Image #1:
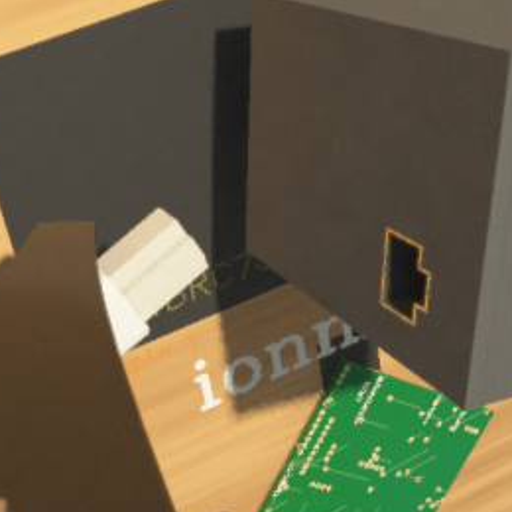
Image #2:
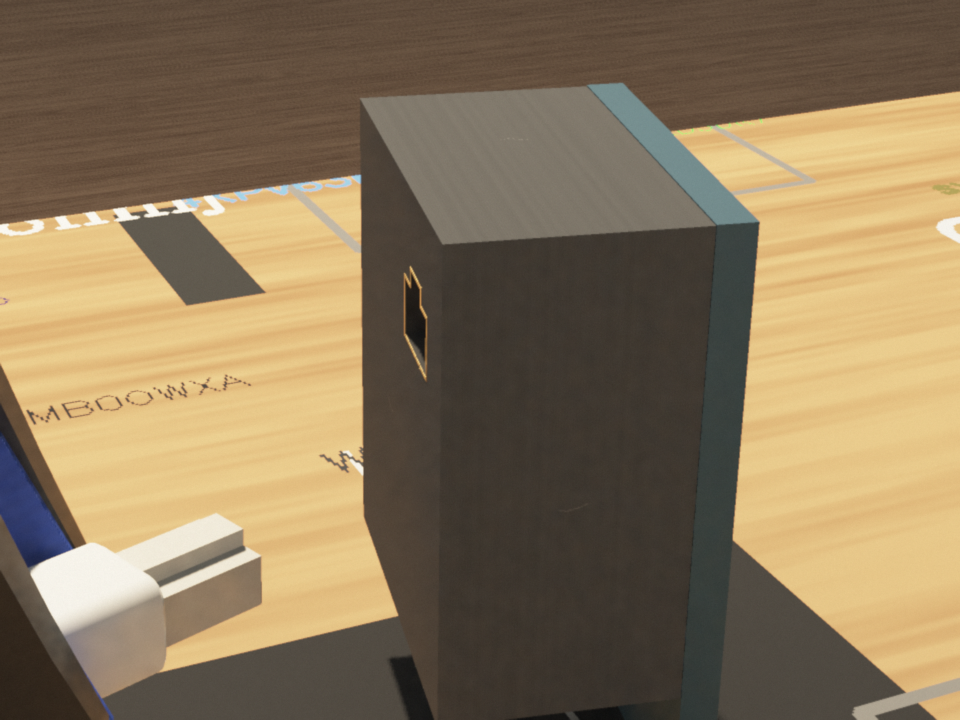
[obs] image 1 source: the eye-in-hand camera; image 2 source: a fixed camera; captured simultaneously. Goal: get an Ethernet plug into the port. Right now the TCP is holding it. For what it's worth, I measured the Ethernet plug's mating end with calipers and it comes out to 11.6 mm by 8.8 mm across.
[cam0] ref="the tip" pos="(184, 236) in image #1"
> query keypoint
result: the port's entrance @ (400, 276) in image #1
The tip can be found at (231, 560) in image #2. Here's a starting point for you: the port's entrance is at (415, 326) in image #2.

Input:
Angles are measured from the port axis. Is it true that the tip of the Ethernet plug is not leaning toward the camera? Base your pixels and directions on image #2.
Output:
Yes

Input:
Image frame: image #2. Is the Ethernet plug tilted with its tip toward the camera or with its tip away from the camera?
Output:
It's tilted 30° with its tip away from the camera.

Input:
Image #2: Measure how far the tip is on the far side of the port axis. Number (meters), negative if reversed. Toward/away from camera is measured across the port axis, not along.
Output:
0.013

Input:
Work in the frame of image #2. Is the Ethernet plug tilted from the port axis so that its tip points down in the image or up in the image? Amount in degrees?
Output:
13° up

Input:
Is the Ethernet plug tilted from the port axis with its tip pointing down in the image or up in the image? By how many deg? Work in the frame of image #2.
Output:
13° up

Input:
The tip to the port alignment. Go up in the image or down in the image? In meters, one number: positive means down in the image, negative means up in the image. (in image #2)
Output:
-0.025

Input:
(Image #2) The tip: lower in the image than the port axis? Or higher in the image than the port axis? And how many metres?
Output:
0.025 m lower
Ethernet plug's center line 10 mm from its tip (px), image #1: (140, 274)
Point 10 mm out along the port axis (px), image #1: (344, 288)
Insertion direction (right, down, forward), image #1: [0.95, -0.16, 0.28]
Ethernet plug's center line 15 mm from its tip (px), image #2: (128, 605)
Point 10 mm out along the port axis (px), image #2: (329, 333)
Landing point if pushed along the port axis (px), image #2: (415, 542)
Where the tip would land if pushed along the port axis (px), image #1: (296, 215)

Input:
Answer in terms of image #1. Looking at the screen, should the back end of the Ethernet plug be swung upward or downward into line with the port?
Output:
upward

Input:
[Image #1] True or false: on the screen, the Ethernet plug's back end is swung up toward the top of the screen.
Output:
False
